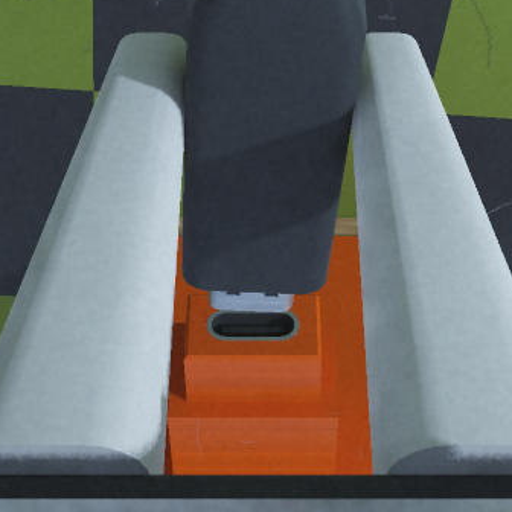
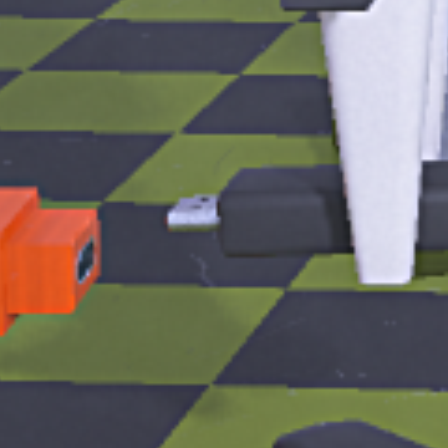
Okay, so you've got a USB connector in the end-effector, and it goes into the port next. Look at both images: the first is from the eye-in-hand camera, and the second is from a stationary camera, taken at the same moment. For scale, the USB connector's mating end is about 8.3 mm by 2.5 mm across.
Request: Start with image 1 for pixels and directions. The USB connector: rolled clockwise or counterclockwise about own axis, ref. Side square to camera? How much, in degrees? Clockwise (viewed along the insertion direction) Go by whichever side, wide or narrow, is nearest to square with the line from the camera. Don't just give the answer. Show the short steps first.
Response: Across its tip, its midline runs from (208, 300) to (292, 303)
Square to the camera, that would run from (209, 298) to (292, 305)
So it's rolled about 4° counterclockwise
Answer: 4° counterclockwise
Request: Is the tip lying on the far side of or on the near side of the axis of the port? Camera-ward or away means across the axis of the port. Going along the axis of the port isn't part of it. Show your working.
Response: Image 1: tip at (250, 302), port at (253, 324)
Image 2: tip at (175, 214), port at (86, 260)
Let g be the gap along the axis, d the offset away from image 1's camera, and s the offset to the right in image 1
s ≈ -0.2 mm
In image 1 it looks 2.2 mm out along the axis: 0.61 g + 0.79 d = 2.2
In image 2 it looks 10.5 mm out along the axis: 0.98 g + 0.07 d - 0.21 s = 10.5
Solving: g = 11.1 mm, d = -5.8 mm
Answer: near side
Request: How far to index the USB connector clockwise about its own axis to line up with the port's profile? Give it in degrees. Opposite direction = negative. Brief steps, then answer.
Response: Across its tip, its midline runs from (208, 300) to (292, 303)
Matched to the port, that would run from (208, 300) to (292, 303)
So it's rolled about 0°
Answer: 0
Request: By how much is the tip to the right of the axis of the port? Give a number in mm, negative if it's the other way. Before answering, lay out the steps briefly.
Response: Tip at (250, 302), port at (253, 324)
Gap along the axis ≈ 11.1 mm
Pushed straight in, it lands at (251, 368)
Its miss has a component of 2.2 px left
Scale that way ≈ 9.43 px/mm
Offset = 2.2 / 9.43 = 0.2 mm
Answer: -0.2
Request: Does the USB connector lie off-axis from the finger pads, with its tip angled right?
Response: no
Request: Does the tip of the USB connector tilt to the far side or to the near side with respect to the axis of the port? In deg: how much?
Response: 3° to the far side
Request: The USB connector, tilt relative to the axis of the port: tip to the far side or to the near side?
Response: far side
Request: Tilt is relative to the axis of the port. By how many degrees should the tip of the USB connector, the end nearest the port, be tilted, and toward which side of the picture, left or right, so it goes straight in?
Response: 4° to the right
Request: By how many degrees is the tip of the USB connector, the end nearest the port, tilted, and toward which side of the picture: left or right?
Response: 4° to the left
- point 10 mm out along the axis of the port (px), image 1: (252, 264)
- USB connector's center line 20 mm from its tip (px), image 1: (262, 166)
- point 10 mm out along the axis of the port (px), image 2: (167, 259)
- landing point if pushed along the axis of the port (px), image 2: (84, 214)
